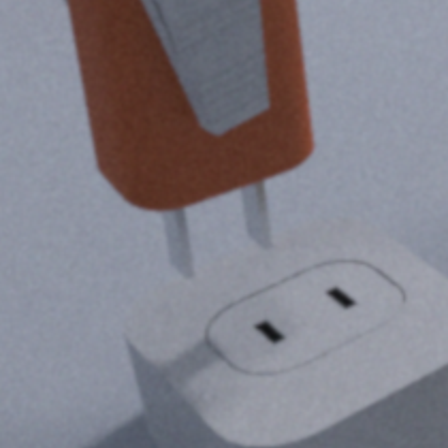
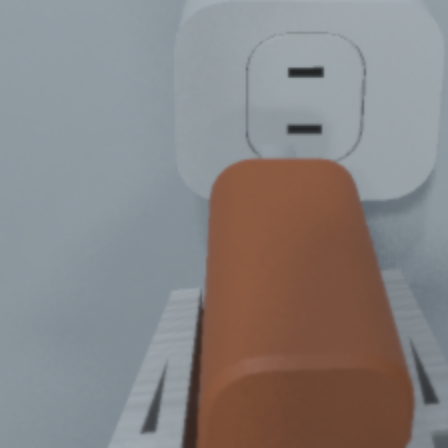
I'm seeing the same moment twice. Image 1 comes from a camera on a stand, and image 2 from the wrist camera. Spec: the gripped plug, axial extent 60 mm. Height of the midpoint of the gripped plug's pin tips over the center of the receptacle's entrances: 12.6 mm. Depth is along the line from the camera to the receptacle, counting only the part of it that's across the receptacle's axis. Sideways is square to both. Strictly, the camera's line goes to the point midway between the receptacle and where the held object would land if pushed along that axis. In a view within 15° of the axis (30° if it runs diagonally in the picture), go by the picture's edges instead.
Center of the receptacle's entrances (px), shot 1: (305, 314)
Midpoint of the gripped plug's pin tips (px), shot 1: (222, 256)
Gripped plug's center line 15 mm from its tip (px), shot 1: (209, 173)
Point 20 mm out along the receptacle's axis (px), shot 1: (283, 207)
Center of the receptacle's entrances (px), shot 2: (305, 101)
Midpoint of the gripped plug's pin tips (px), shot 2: (275, 177)
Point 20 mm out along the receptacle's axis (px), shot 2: (311, 157)
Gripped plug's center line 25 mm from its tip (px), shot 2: (284, 266)
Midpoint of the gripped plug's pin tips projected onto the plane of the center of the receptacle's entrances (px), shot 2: (274, 141)
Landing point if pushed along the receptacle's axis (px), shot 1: (237, 323)

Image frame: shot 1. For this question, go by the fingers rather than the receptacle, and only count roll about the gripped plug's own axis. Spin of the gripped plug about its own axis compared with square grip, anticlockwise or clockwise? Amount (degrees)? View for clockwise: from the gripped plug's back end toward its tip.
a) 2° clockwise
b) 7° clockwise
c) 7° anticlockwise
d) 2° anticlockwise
b

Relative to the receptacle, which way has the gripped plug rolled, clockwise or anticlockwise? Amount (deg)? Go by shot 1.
Clockwise, 2°

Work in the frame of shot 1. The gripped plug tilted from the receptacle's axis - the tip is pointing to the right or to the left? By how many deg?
Left, 3°

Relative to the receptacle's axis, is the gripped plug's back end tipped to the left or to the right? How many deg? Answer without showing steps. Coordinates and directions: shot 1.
Right, 3°

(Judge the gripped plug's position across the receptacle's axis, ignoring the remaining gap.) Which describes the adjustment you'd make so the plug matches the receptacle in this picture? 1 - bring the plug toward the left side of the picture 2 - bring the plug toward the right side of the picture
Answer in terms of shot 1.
2

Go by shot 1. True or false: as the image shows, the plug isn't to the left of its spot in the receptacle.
False

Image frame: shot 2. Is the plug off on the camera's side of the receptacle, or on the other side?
the other side

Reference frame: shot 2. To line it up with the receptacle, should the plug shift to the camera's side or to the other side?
the camera's side

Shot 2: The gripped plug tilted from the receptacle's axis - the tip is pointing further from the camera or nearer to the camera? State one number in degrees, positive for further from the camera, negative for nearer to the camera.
3

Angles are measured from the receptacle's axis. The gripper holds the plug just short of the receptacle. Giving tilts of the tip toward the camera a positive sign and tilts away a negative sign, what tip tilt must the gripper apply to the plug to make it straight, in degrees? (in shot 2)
+3°
